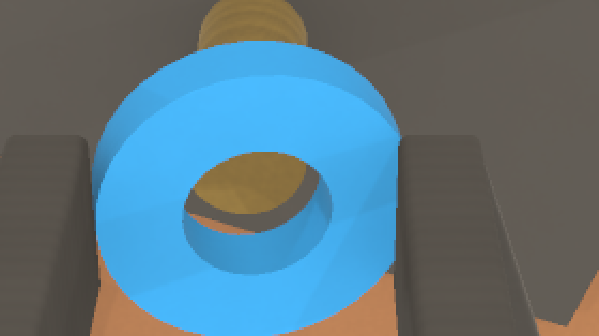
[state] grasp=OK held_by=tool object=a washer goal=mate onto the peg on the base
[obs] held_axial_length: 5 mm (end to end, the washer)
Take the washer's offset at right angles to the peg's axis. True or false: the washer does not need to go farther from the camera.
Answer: False

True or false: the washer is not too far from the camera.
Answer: True

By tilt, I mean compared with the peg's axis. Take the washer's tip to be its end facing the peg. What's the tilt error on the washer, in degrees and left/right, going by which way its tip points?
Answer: 10.1° left

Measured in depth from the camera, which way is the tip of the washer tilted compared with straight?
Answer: Toward the camera

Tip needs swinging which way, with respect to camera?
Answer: Away from the camera.

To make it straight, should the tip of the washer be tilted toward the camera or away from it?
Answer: The tip should be tilted 3.9° away from the camera.
